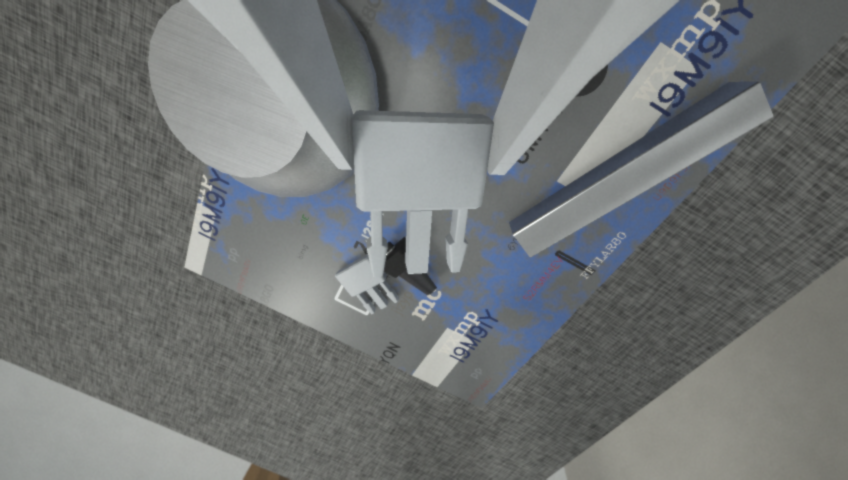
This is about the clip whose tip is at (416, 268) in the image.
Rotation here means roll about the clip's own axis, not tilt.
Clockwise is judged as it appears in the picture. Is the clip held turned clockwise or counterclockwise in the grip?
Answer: counterclockwise
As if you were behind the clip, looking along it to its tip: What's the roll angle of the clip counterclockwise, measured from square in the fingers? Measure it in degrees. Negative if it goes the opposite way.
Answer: 11
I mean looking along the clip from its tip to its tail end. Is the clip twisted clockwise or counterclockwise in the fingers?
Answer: clockwise
